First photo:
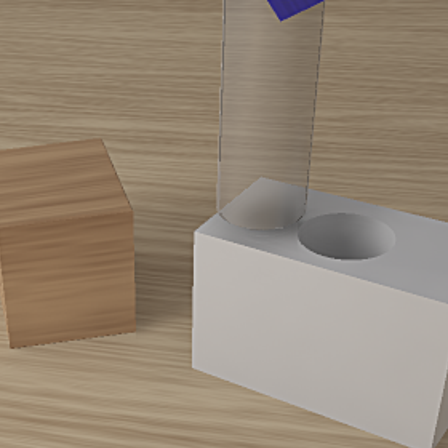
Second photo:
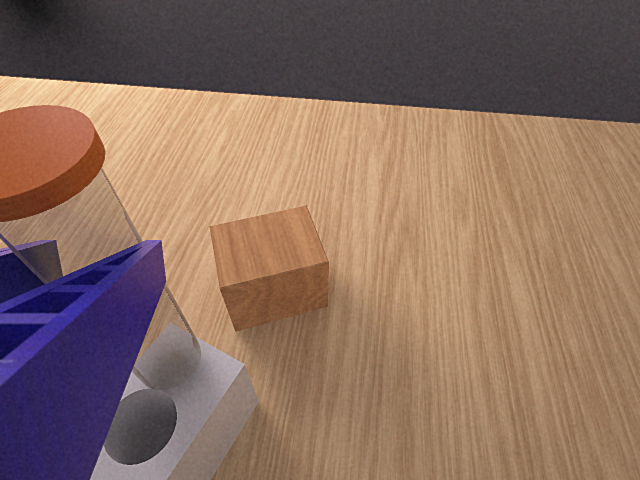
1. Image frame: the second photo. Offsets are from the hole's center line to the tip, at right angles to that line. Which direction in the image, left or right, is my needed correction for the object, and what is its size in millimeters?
Left, 6 mm
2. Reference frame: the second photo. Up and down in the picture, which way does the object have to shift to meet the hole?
Down
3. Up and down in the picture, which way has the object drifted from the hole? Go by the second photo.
Up
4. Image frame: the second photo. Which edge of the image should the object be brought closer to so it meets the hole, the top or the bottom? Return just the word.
bottom
